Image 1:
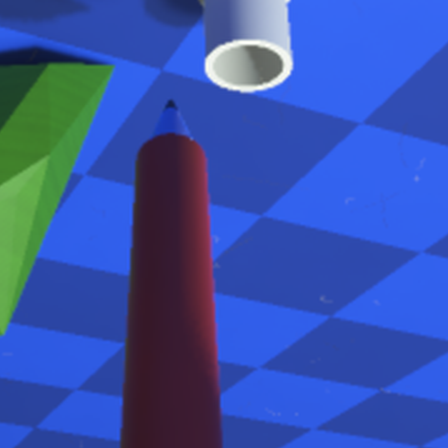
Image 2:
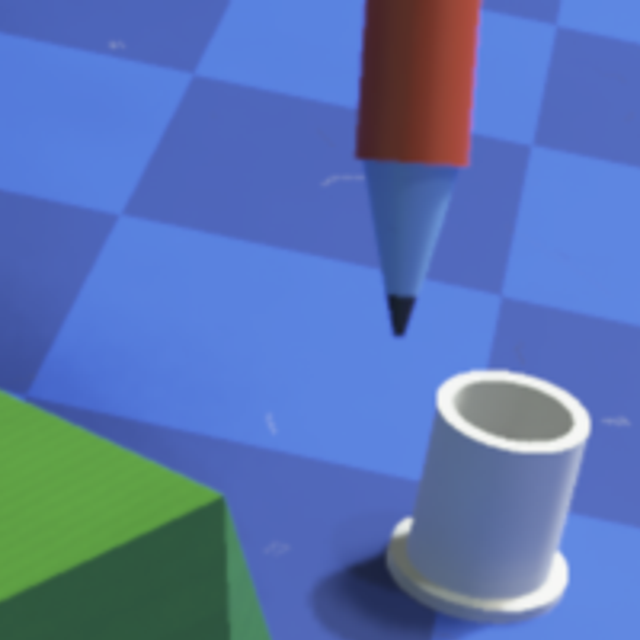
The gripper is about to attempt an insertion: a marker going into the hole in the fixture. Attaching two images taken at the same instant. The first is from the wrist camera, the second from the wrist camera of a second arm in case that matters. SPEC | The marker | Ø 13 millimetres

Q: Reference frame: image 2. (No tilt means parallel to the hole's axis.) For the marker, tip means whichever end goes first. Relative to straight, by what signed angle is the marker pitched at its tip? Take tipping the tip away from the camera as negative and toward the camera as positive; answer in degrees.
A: +22°
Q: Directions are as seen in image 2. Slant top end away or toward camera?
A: toward
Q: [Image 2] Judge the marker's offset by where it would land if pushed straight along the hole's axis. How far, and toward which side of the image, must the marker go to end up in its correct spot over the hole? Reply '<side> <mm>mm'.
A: right 14.9mm
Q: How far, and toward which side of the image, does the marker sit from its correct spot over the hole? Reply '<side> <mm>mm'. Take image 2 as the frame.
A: left 14.9mm
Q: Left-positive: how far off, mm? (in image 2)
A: 14.9 mm
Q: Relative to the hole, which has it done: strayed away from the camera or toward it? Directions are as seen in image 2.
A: toward
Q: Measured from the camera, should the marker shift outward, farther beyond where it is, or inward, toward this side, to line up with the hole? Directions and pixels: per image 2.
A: Outward
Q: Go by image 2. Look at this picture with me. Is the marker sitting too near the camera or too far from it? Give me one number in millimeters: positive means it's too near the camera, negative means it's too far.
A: +6.0 mm
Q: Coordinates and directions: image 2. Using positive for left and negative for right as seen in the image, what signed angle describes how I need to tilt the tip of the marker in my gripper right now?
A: 8°
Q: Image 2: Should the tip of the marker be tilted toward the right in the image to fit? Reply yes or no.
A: no
